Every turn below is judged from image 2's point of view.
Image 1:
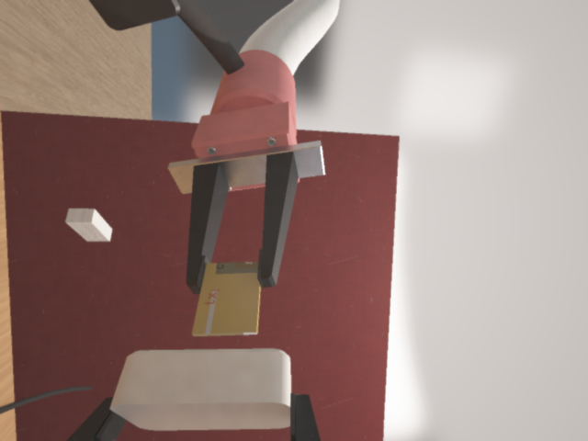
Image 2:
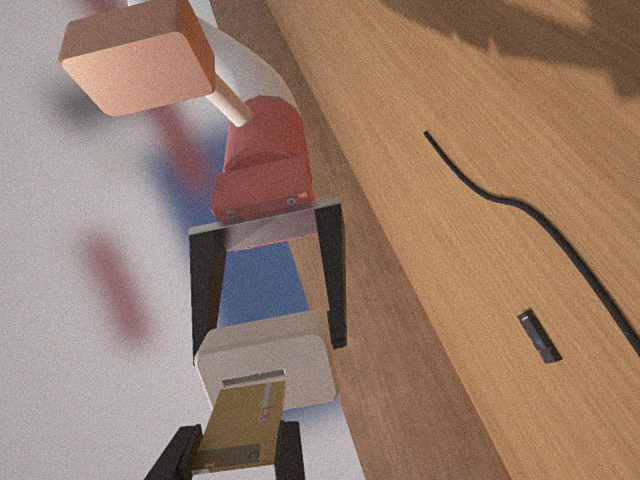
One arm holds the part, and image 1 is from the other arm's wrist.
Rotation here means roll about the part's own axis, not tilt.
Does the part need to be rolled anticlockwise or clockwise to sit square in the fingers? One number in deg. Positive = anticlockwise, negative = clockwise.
-7
